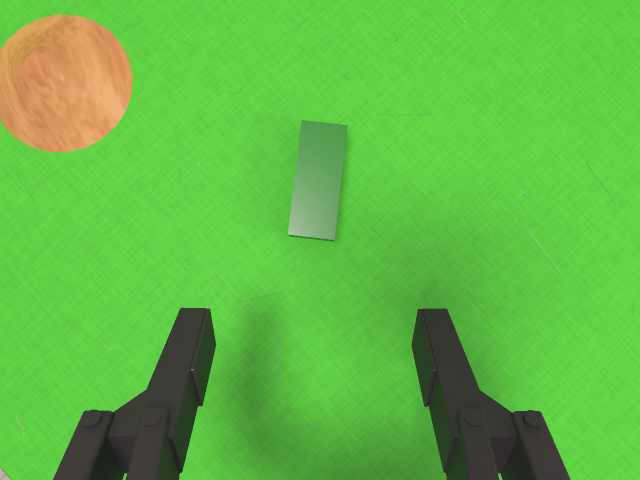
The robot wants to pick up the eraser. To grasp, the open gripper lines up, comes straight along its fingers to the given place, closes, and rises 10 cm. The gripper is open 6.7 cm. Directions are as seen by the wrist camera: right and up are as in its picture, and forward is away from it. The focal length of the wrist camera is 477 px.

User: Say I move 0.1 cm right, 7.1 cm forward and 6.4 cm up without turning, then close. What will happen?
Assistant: It's held firmly, and lifts cleanly.
